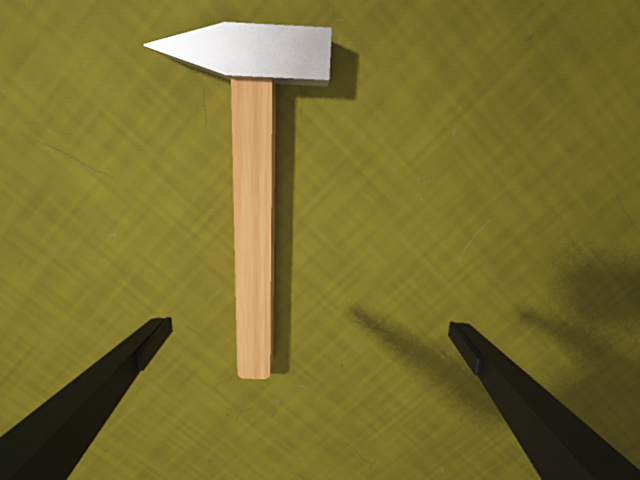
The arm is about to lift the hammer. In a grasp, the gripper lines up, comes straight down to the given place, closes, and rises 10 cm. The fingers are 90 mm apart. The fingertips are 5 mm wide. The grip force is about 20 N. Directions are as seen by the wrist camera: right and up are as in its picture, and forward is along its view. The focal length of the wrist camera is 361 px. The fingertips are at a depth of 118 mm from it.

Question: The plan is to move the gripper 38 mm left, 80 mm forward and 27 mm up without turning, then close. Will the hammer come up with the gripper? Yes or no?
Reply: No
